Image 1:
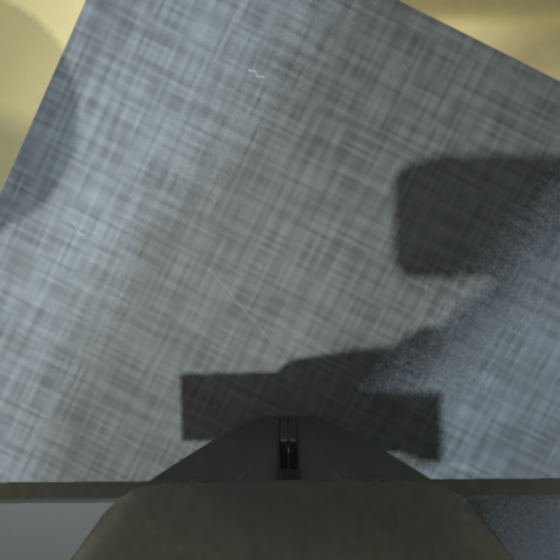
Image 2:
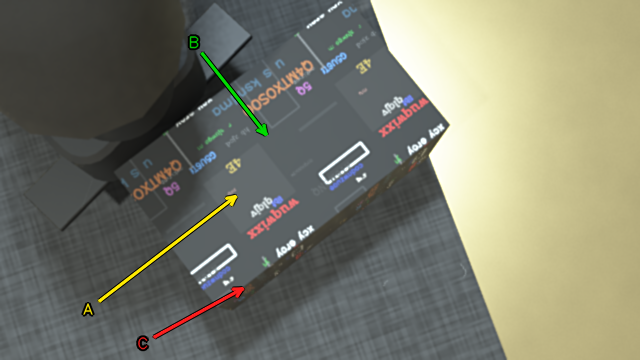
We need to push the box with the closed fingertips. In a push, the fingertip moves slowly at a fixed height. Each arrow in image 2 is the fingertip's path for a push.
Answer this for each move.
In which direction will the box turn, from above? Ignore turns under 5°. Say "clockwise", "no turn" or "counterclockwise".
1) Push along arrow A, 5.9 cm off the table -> no turn
